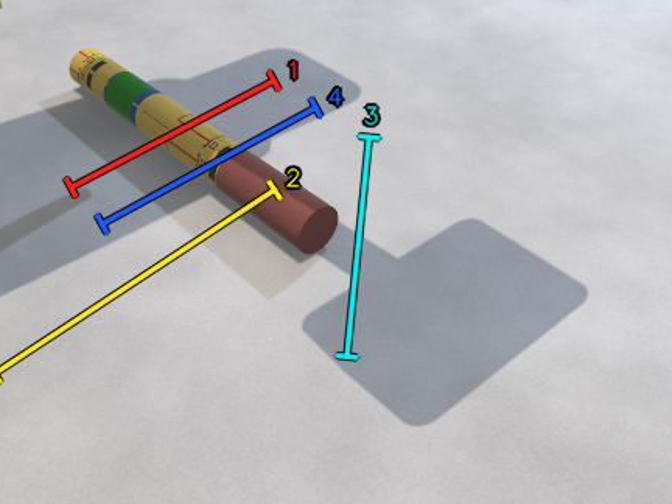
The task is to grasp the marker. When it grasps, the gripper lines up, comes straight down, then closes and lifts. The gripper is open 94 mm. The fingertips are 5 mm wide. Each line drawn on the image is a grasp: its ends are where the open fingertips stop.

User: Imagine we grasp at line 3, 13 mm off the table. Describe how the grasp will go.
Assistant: The fingers miss it, and close on air.
